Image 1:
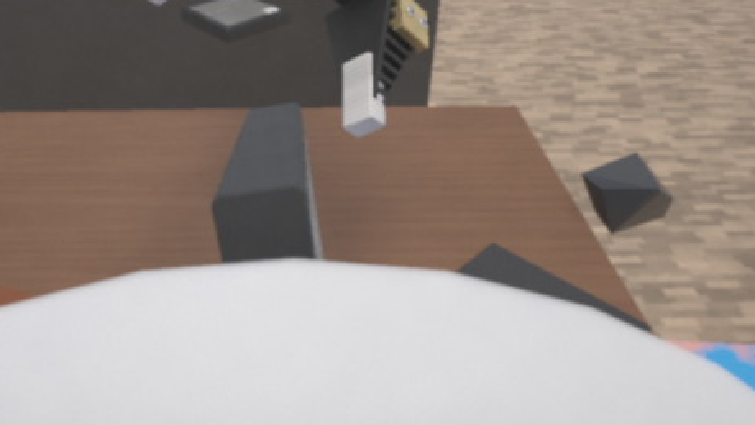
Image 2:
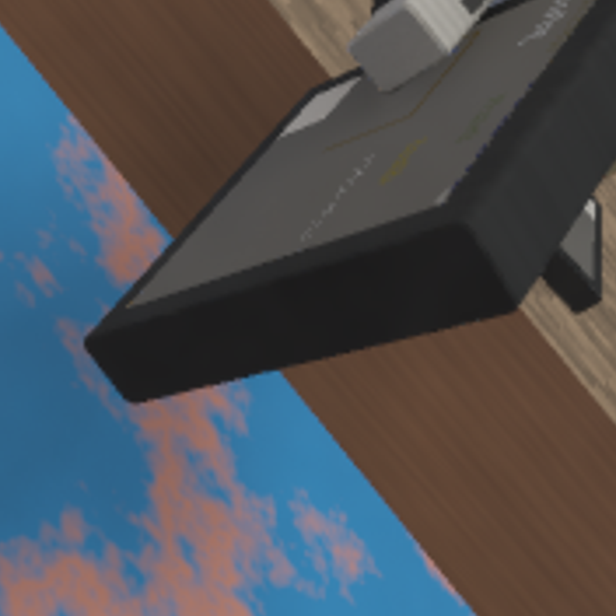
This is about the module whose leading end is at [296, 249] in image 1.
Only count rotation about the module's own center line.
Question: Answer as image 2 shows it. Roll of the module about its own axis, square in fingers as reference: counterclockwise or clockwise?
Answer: clockwise
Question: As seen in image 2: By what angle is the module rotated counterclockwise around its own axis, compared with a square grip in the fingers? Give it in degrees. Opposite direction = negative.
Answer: -9
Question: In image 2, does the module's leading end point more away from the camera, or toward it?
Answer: toward
